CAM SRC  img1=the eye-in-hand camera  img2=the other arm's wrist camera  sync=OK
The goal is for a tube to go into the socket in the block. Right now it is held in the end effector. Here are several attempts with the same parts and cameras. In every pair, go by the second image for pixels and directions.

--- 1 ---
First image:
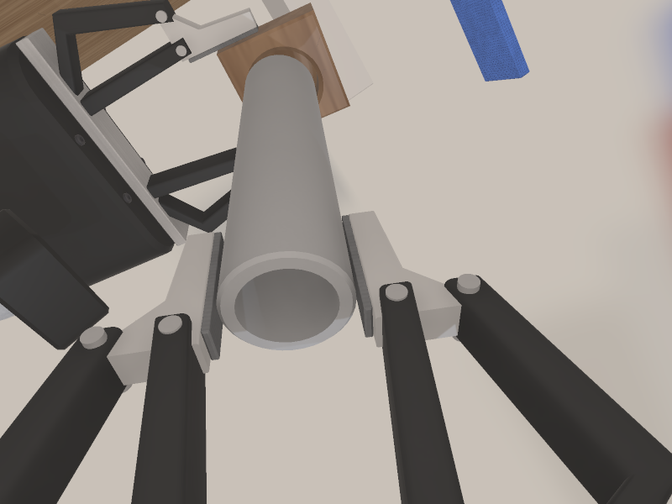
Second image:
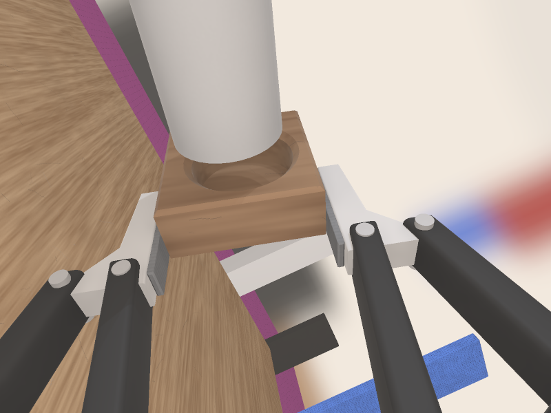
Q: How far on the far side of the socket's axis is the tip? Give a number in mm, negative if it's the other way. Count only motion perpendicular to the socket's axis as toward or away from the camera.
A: -1.7
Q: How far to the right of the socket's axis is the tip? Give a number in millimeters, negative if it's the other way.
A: -2.4
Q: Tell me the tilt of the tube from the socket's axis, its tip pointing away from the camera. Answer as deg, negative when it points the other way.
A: 1
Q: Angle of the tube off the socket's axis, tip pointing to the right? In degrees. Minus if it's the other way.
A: -1
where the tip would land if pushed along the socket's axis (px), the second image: (234, 159)
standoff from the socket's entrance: 9.7 mm

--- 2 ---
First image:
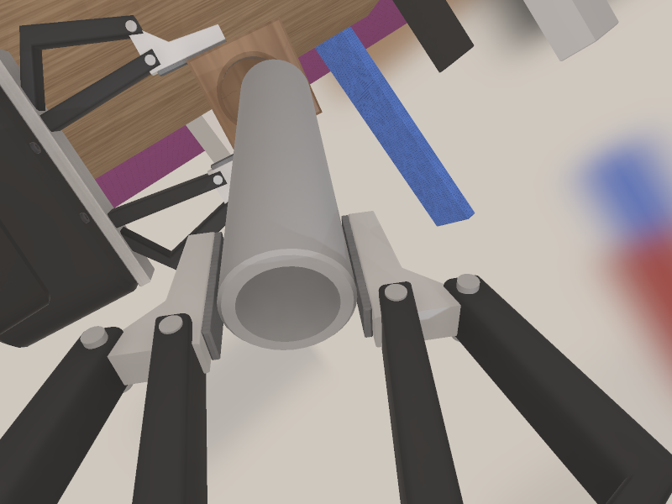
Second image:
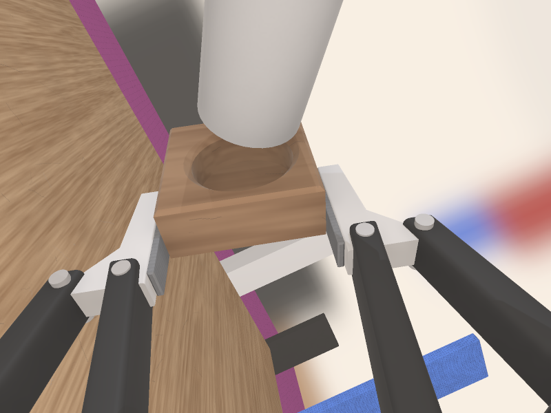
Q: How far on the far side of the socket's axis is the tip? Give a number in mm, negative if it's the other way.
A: 6.5
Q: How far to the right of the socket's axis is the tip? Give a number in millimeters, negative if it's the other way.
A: 5.0
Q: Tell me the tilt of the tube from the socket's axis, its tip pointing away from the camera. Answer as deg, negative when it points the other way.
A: 14
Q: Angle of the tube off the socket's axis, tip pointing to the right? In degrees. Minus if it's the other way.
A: -16
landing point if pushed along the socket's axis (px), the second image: (254, 141)
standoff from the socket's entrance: 10.8 mm

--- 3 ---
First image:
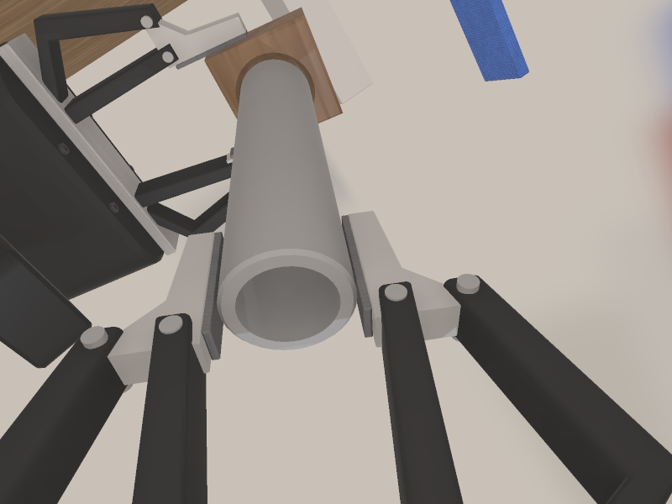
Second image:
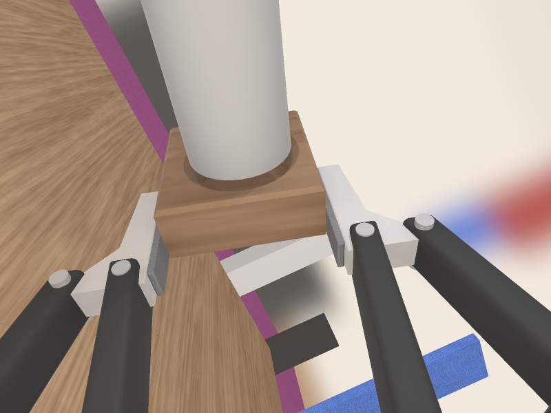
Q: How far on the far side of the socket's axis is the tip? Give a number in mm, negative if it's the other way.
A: 0.0
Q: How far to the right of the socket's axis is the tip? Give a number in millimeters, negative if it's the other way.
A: 0.0
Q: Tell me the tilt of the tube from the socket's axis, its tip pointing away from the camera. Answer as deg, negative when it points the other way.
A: 0
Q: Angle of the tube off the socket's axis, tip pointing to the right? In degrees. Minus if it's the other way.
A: 0
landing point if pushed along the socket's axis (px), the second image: (241, 154)
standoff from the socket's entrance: 2.1 mm

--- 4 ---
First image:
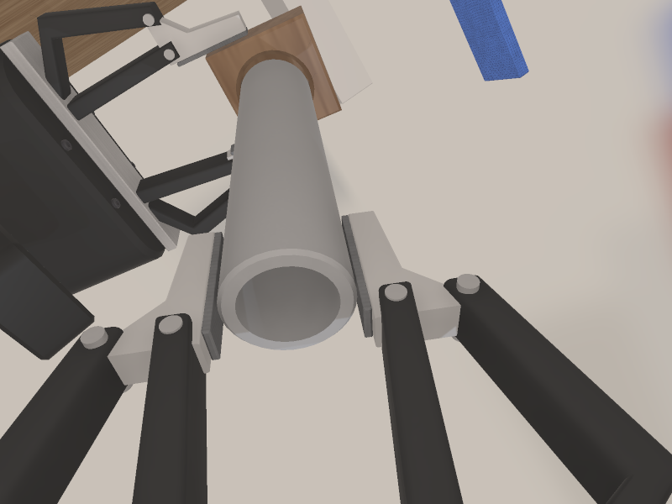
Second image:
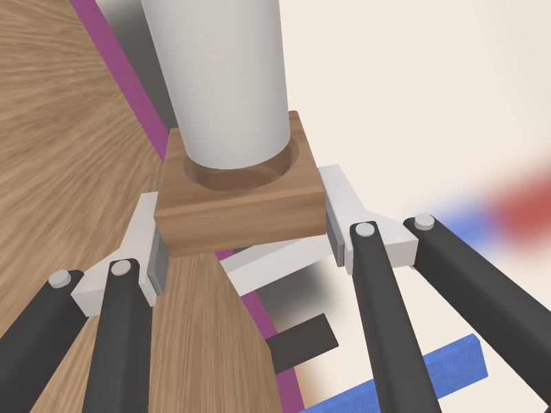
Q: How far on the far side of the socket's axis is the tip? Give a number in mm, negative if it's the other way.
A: 0.0
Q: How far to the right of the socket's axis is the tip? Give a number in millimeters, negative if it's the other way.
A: 0.0
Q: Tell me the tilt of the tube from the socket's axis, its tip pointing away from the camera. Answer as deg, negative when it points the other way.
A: 0
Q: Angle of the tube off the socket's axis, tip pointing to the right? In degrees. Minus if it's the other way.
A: 0
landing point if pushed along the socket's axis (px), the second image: (241, 154)
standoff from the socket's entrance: 5.9 mm

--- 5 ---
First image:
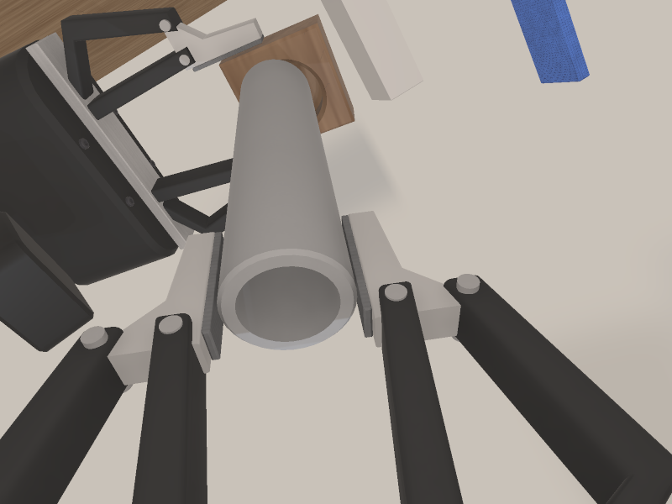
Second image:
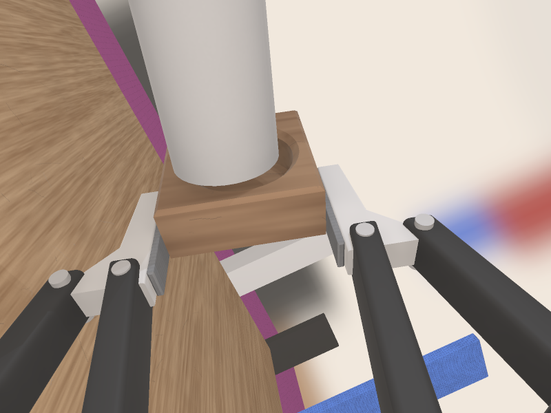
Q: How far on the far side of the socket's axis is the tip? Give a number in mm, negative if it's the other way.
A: -3.4
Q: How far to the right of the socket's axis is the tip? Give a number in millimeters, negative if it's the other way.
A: -4.6
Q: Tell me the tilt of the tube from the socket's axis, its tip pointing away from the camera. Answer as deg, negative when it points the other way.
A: -6
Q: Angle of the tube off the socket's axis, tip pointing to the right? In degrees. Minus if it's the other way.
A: -2
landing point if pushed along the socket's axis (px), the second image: (227, 163)
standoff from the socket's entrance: 1.9 mm

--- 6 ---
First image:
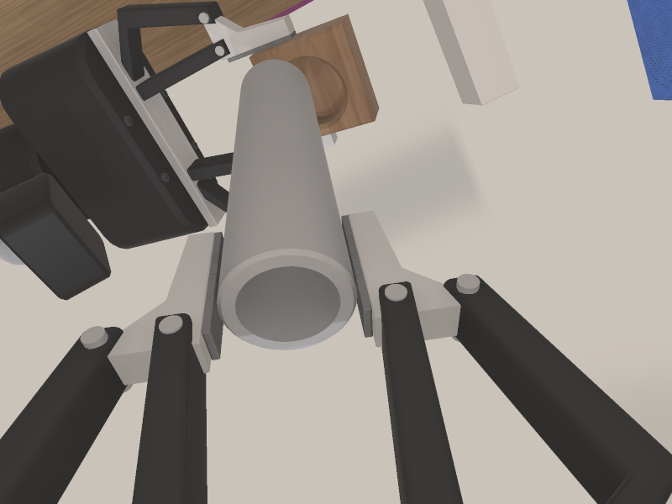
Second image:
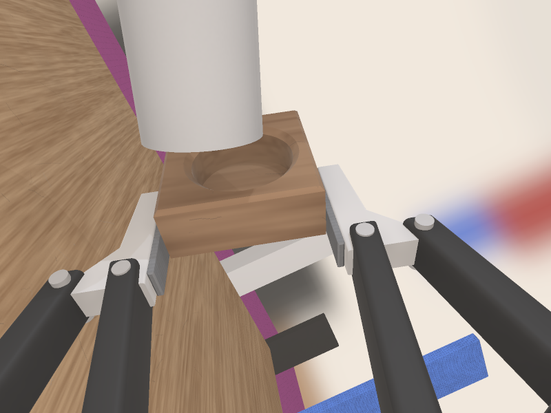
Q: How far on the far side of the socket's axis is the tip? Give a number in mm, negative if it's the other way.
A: -9.5
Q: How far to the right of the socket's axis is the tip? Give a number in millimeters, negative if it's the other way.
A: -9.3
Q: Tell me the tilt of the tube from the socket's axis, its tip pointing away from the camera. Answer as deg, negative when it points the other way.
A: -17
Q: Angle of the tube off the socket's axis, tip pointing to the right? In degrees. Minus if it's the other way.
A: -7
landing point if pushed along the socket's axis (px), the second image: (214, 178)
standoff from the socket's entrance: 13.9 mm
